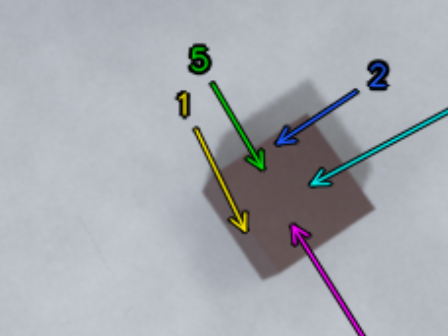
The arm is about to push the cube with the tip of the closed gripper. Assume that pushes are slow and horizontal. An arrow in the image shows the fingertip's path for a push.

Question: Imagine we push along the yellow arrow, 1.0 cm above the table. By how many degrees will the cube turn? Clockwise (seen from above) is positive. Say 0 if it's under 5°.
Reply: -35
